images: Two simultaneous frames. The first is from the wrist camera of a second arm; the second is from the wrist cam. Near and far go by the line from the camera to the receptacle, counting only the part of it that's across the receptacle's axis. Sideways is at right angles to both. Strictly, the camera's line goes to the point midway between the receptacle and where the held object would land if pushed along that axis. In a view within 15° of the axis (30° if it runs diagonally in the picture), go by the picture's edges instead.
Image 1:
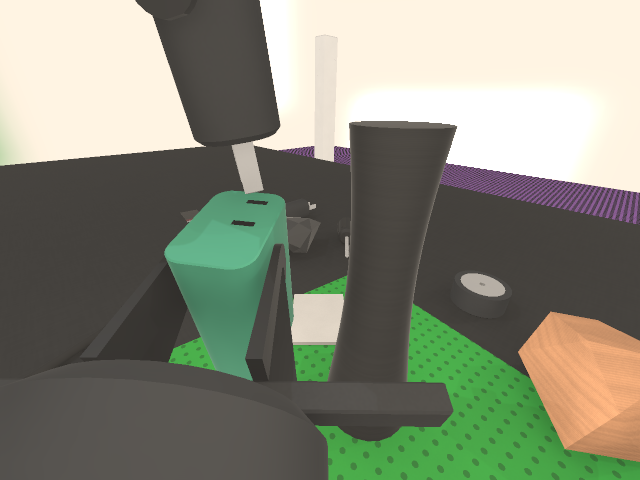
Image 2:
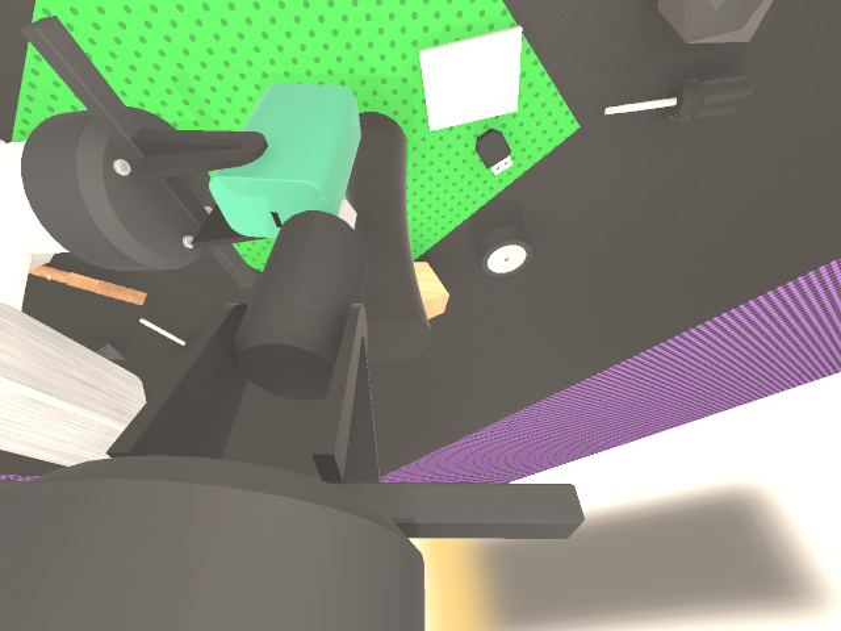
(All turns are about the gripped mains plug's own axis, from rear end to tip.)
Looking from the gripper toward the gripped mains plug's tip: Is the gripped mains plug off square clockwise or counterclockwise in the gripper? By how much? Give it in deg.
Counterclockwise, 29°

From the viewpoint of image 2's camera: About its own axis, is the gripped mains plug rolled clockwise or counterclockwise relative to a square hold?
Counterclockwise

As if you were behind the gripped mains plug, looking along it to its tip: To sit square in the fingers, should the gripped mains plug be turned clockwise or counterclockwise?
Clockwise

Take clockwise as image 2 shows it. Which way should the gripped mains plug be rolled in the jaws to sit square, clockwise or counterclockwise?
Clockwise
